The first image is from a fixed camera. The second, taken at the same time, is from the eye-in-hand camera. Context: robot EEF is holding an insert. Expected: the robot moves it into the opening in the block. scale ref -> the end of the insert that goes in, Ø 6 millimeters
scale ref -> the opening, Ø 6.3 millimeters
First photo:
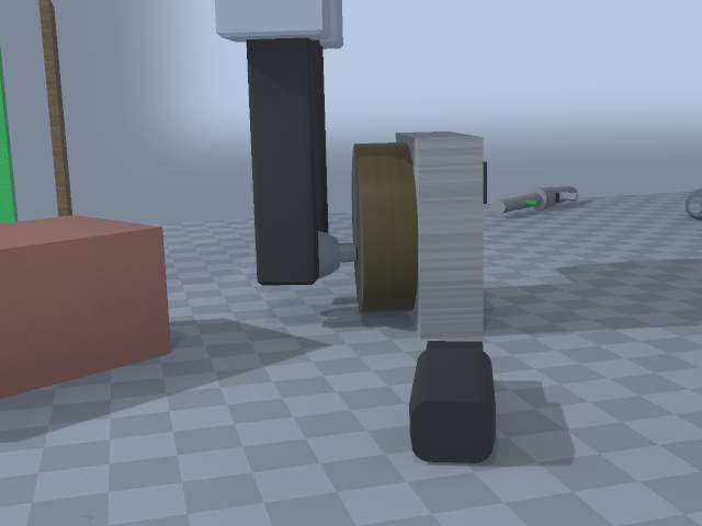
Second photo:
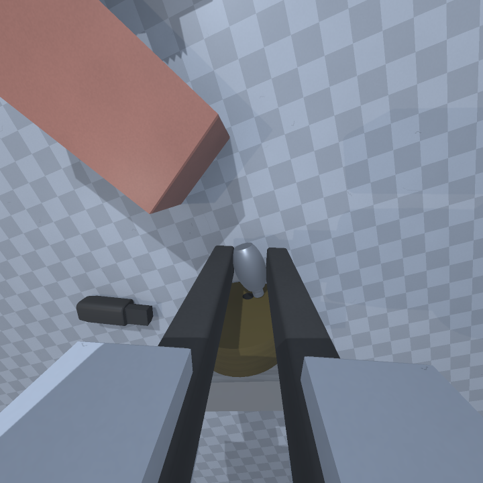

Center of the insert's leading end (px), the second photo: [258, 294]
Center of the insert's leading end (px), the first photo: [353, 251]
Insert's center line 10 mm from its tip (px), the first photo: [322, 254]
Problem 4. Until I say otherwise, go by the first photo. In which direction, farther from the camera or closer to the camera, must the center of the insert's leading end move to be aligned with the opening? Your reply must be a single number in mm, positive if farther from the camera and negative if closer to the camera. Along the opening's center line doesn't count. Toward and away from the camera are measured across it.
-5.9
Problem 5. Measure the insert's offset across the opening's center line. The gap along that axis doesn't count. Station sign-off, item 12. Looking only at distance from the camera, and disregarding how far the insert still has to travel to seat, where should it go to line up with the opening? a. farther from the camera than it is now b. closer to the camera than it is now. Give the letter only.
b
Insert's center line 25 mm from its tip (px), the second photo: [245, 253]
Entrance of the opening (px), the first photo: [357, 255]
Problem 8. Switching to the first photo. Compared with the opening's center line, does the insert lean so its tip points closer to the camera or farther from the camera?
Farther
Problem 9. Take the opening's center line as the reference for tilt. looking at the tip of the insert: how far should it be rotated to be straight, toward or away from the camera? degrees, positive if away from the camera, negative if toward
-10°
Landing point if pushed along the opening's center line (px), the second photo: [258, 295]
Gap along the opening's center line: 0.7 mm
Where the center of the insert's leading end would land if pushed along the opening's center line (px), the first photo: [355, 251]
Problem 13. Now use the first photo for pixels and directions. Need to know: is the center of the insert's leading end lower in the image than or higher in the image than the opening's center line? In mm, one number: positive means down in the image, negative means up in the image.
-1.2
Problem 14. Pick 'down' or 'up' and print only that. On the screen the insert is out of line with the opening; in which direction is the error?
up
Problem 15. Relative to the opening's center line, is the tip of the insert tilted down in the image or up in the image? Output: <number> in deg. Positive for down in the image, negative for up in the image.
-2
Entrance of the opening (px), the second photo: [248, 296]
